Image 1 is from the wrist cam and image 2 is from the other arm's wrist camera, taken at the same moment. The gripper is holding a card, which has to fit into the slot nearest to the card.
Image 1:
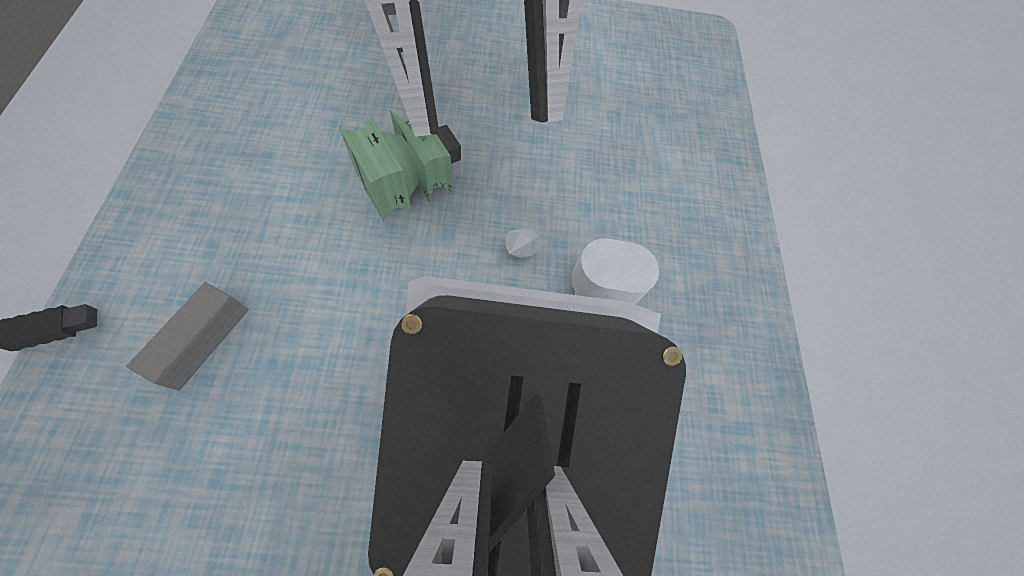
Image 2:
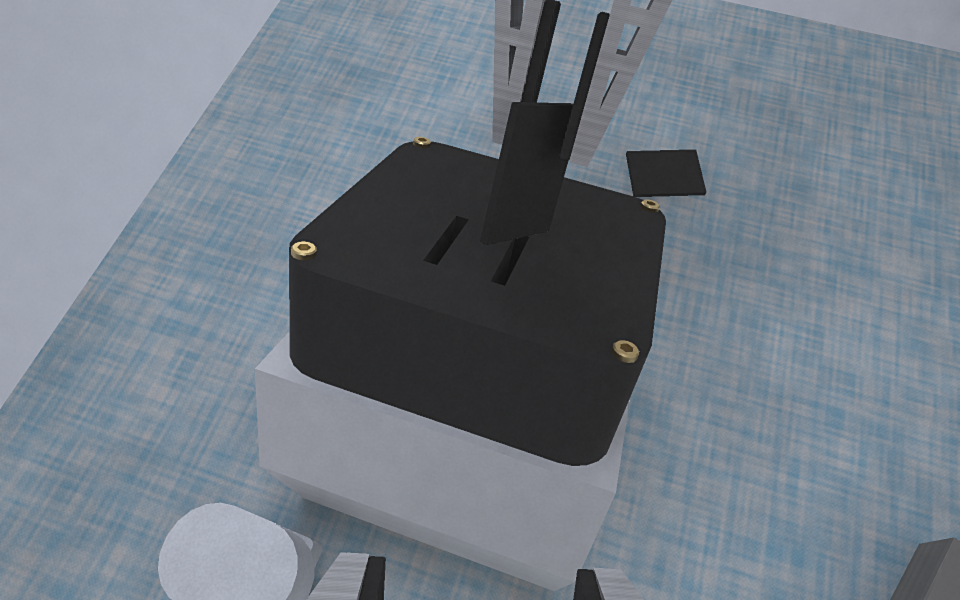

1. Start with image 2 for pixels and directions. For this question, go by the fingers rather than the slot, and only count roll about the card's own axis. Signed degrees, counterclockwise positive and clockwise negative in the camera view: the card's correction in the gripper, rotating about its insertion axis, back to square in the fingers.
31°

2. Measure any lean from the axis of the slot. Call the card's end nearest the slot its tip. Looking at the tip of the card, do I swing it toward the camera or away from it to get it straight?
Away

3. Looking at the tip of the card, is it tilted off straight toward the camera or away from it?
Toward

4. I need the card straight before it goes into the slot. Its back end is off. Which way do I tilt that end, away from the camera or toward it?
Toward the camera.

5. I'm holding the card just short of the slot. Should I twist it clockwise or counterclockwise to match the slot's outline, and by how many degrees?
Counterclockwise, 28 degrees.

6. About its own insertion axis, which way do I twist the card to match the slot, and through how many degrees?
Counterclockwise, through 28 degrees.
